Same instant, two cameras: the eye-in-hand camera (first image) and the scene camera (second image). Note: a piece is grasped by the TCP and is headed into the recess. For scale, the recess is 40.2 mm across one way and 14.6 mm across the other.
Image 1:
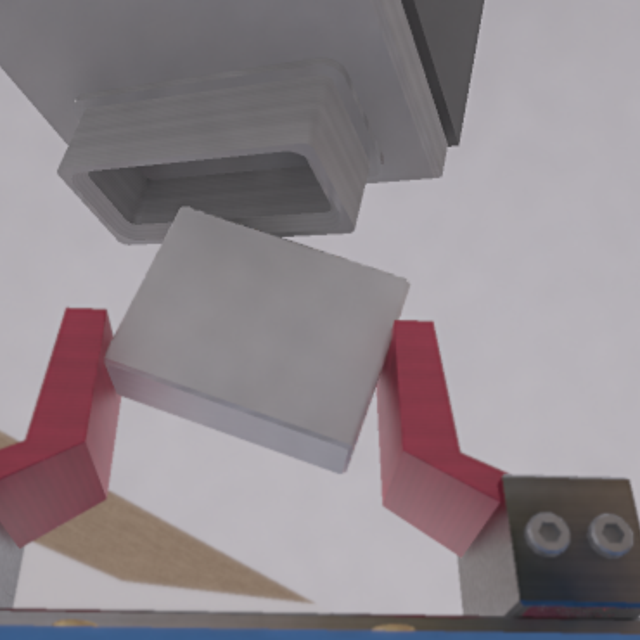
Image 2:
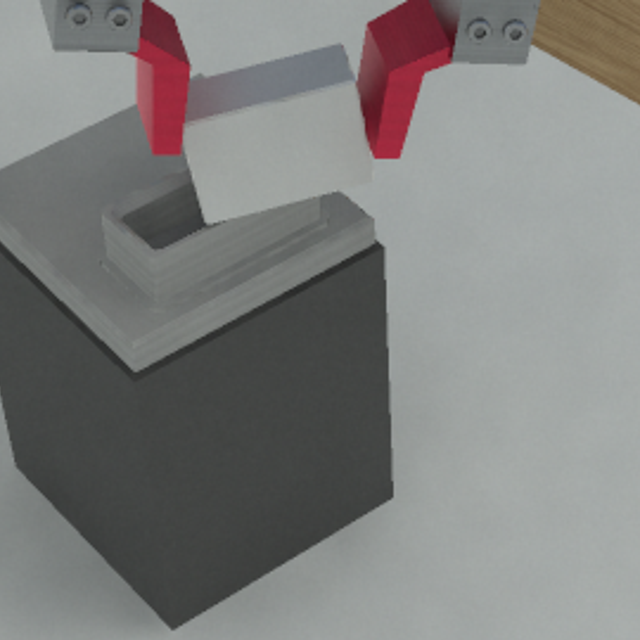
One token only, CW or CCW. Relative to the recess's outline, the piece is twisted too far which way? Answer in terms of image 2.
CW

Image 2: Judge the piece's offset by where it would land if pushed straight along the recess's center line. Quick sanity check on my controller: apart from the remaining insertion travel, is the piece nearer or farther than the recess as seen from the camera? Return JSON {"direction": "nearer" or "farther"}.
{"direction": "nearer"}

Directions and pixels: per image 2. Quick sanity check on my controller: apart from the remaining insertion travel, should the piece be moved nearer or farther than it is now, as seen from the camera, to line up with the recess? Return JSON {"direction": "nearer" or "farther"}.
{"direction": "farther"}

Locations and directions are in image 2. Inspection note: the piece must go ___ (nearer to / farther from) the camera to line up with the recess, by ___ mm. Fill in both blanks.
Farther from, 4 mm

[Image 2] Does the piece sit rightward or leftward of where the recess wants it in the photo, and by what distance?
Rightward, 17 mm

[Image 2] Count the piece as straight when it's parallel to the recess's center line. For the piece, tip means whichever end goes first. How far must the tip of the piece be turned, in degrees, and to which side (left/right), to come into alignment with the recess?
7 degrees, left

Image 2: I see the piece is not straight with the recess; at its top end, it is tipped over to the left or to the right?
It is tipped to the left.

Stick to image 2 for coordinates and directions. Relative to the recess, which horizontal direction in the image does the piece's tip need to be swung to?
Left

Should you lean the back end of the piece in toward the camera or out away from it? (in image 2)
away
